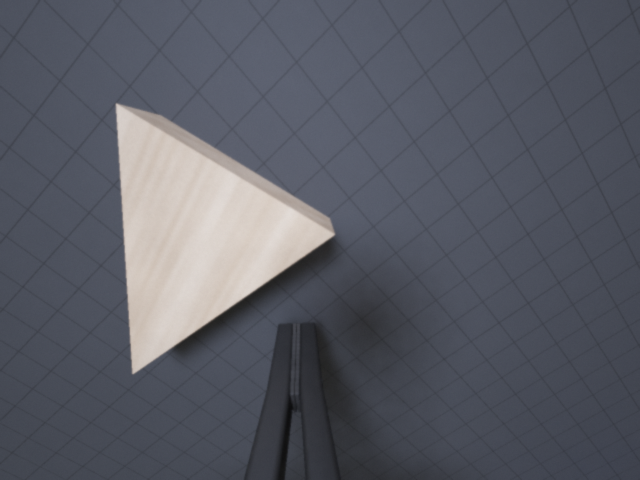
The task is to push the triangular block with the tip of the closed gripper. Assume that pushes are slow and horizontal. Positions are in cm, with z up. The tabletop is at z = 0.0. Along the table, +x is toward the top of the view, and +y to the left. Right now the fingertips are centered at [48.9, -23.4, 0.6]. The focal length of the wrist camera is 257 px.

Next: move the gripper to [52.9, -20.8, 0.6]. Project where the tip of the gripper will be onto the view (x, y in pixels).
[229, 251]

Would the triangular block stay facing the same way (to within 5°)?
Yes
